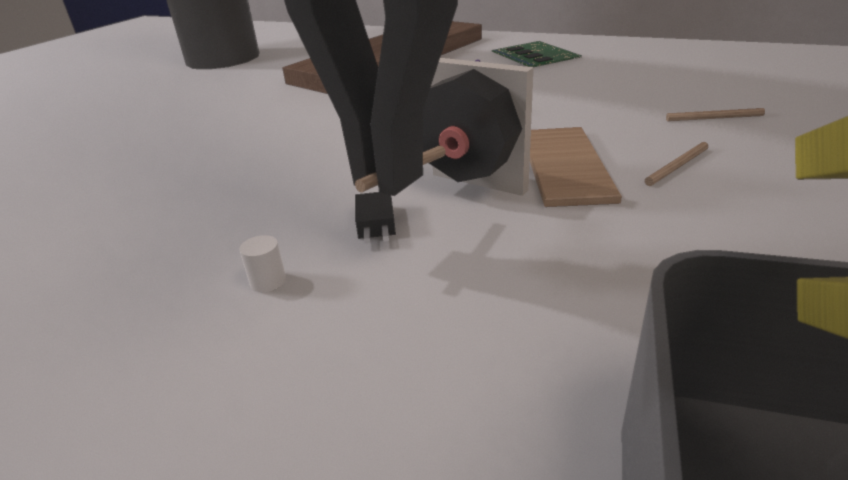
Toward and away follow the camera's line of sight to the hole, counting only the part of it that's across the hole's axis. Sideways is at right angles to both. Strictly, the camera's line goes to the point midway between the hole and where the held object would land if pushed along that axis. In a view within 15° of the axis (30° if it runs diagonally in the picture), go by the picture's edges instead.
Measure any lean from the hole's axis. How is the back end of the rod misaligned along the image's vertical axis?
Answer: Tilted up
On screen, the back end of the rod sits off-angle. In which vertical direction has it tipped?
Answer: Up
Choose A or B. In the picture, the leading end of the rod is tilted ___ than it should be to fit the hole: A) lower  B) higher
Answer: A
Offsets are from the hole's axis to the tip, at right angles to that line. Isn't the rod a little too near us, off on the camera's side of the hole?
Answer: Yes
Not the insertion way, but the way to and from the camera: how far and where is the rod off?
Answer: 3.7 mm too close to the camera
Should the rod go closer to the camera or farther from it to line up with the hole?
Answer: Farther
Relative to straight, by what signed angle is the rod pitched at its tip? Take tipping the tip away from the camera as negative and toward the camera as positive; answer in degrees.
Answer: -5°
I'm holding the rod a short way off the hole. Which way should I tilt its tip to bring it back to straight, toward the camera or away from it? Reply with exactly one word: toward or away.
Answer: toward
